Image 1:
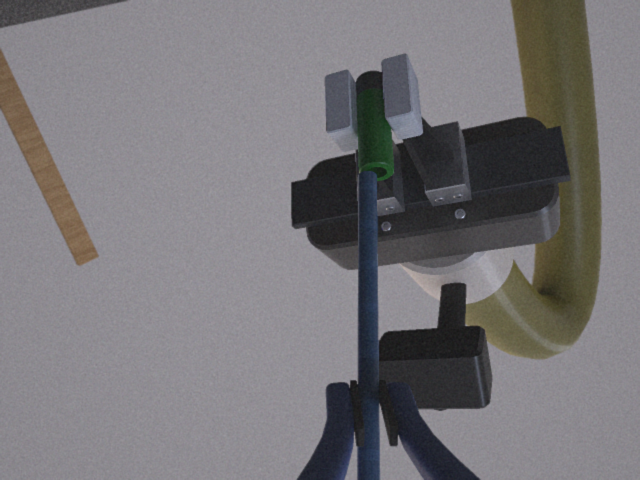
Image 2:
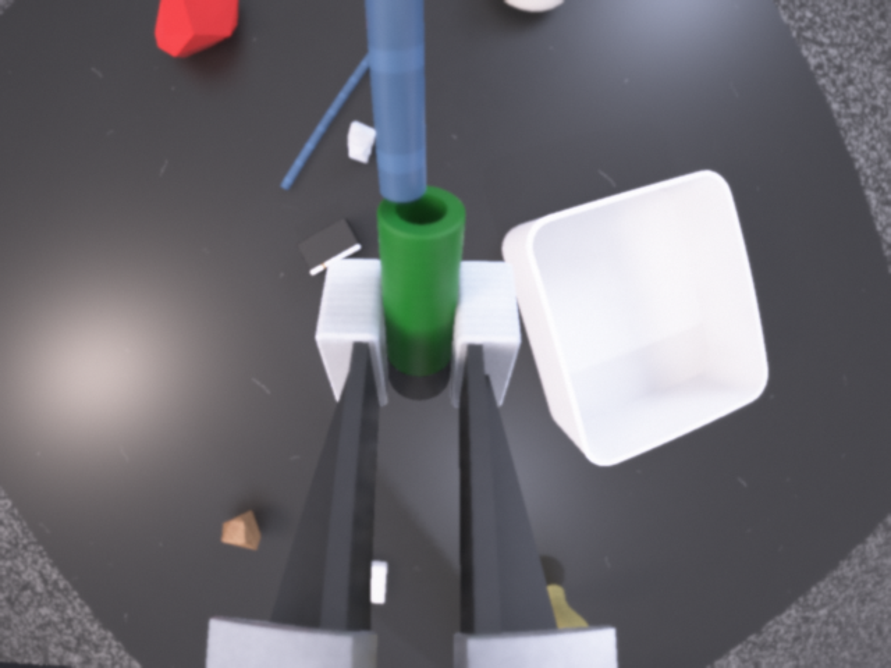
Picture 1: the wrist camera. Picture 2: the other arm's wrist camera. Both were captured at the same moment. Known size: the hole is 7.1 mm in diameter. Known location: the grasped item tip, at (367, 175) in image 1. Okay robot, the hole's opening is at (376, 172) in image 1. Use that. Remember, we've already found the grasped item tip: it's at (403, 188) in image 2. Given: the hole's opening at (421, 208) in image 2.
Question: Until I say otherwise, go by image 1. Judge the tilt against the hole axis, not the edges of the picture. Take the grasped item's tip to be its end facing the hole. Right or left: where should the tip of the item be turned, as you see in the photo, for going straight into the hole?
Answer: left
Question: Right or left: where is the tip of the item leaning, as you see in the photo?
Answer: right
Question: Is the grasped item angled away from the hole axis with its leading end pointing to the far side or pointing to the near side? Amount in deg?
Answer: 1.3° to the near side
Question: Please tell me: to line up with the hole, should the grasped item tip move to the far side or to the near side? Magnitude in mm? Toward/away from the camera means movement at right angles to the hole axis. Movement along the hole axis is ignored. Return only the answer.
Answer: 1 mm to the far side
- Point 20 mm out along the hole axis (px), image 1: (379, 225)
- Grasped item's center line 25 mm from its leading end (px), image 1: (367, 244)
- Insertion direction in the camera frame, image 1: [0.00, -0.90, 0.43]
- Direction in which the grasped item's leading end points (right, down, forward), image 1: [0.03, -0.91, 0.41]
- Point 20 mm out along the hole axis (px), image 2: (424, 69)
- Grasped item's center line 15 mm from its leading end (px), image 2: (397, 87)
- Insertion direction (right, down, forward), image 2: [-0.05, 0.64, 0.77]
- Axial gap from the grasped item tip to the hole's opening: 2 mm
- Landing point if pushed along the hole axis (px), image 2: (403, 199)
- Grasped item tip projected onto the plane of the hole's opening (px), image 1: (367, 170)
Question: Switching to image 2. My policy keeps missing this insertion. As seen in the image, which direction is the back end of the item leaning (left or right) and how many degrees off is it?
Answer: Left, 2.1 degrees
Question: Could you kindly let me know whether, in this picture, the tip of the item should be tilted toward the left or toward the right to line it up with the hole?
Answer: The tip should be tilted toward the left.
